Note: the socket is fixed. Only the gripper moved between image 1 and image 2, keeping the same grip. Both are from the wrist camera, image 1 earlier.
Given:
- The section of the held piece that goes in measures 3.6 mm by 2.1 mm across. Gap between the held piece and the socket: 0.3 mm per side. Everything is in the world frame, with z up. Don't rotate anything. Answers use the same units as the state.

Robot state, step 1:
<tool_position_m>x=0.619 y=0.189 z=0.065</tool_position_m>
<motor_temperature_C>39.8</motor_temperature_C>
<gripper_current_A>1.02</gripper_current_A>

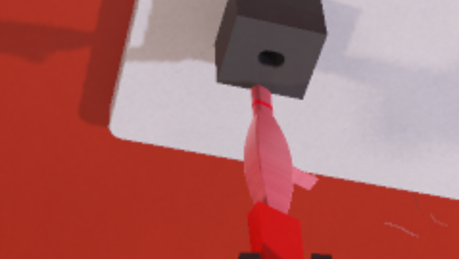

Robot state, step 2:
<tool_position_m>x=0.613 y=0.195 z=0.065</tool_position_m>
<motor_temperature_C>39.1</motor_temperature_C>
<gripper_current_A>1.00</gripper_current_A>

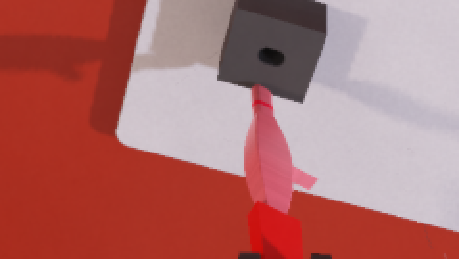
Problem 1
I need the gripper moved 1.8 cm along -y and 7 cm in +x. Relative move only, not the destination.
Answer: x=0.070 y=-0.018 z=0.000

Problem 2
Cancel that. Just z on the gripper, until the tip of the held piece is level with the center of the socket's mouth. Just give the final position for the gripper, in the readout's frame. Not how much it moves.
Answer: x=0.613 y=0.195 z=0.065

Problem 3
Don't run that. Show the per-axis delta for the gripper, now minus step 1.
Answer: x=-0.006 y=0.006 z=0.000
